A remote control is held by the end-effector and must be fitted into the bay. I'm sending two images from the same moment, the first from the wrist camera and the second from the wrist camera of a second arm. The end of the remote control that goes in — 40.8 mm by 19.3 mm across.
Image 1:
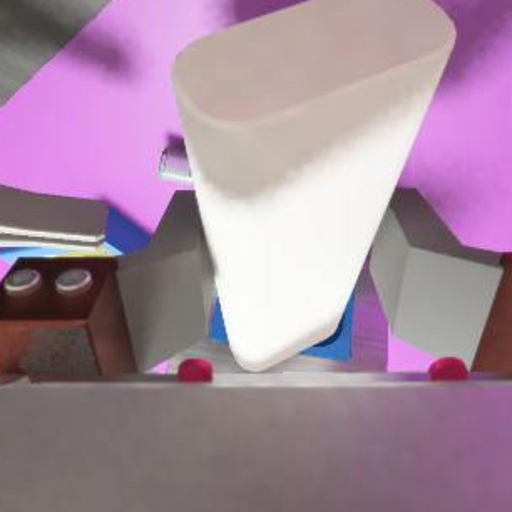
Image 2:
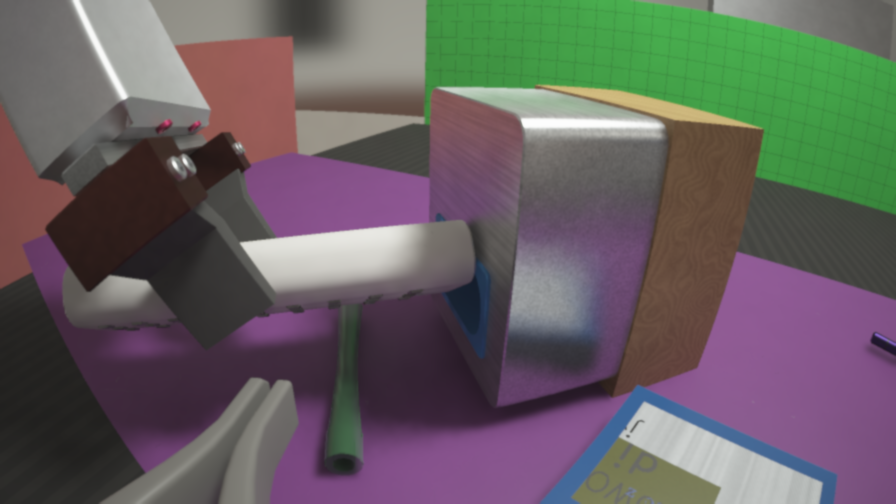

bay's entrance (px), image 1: (283, 310)
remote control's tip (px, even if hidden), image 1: (283, 330)
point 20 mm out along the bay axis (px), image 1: (285, 289)
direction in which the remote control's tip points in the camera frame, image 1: [0.03, 0.50, 0.87]
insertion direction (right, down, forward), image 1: [0.03, 0.50, 0.87]
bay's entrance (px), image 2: (456, 279)
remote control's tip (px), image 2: (455, 258)
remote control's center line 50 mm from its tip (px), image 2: (301, 276)
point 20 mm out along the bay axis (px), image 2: (397, 287)
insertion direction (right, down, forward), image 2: [0.95, -0.11, 0.28]
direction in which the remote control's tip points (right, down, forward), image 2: [0.95, -0.11, 0.28]
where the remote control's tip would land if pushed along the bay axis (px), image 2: (455, 258)
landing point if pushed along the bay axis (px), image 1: (283, 330)

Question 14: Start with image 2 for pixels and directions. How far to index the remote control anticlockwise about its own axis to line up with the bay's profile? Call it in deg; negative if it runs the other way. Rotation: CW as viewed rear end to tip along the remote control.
-36

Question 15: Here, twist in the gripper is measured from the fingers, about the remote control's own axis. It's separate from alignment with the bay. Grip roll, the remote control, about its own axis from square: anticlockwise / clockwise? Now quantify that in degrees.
anticlockwise, 26 degrees

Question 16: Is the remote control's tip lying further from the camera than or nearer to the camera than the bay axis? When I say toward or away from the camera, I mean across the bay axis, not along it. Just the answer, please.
nearer

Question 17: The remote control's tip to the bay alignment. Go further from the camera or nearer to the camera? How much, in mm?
further, 2.7 mm

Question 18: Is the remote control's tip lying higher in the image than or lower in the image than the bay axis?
higher

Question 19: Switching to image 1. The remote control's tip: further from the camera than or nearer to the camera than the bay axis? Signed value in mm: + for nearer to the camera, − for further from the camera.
7.6
